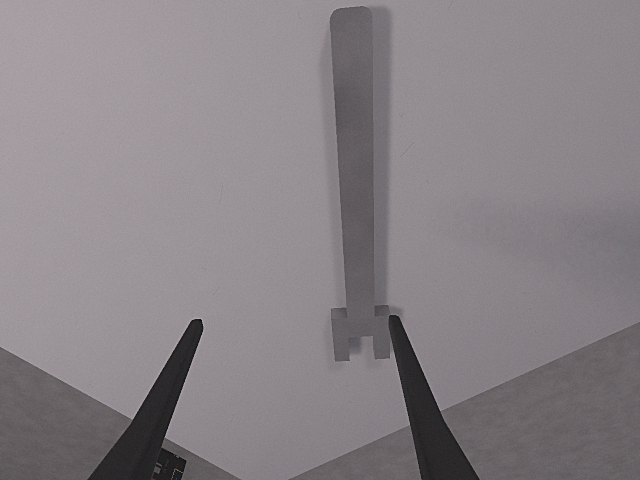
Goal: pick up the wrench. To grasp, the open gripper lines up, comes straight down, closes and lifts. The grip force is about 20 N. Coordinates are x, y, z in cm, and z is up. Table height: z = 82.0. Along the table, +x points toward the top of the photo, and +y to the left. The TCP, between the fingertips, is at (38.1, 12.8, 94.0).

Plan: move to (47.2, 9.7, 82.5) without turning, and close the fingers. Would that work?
No.

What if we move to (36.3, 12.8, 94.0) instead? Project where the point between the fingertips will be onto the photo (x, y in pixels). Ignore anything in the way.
(297, 359)

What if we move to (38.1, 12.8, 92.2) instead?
(298, 287)
